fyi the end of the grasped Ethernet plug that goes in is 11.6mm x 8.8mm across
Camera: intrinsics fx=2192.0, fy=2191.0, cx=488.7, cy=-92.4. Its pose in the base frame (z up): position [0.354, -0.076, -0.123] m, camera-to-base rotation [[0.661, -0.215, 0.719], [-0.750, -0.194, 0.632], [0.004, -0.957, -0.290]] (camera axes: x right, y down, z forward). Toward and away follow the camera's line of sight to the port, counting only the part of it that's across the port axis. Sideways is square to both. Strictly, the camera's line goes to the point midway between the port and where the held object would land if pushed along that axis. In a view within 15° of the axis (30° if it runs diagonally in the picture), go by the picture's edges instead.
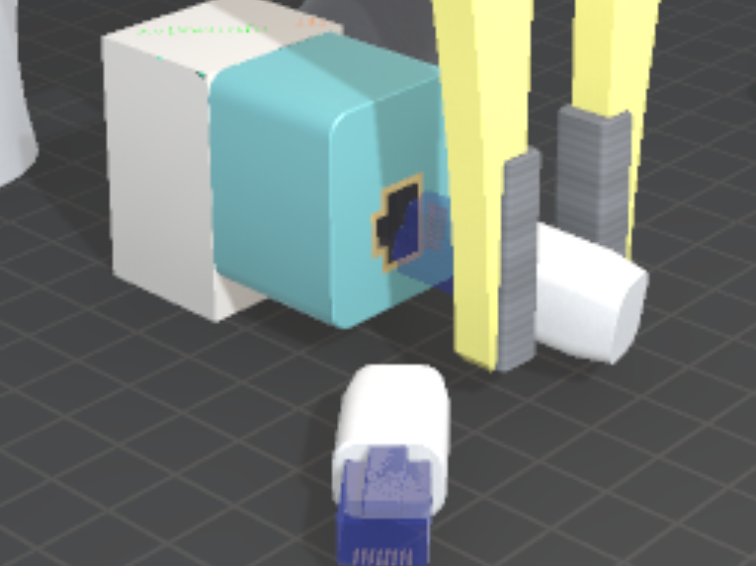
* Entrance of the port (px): (402,222)
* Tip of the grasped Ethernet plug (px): (411,230)
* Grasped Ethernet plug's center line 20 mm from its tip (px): (526,276)
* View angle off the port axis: 51°
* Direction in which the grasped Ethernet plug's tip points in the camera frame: [-0.88, -0.29, 0.38]
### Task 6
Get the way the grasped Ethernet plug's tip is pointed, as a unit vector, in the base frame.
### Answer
[-0.25, 0.96, 0.17]
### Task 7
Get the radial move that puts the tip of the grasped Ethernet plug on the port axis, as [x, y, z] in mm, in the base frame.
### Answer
[-0.1, 0.0, 0.7]
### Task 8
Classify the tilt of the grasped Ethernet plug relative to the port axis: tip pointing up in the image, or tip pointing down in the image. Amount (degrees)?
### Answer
0°
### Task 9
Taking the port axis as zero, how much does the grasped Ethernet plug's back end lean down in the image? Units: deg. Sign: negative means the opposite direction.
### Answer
0
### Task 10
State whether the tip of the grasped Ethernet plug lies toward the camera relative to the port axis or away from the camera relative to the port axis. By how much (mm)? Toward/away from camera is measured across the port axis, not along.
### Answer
0 mm
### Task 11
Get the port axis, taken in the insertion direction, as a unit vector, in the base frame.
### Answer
[0.00, 1.00, 0.00]
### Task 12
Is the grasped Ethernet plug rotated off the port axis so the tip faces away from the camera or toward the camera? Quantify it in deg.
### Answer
17° toward
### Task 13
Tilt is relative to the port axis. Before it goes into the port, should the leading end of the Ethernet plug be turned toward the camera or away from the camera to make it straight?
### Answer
away
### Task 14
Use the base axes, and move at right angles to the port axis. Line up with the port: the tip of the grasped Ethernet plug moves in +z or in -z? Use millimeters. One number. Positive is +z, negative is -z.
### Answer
1
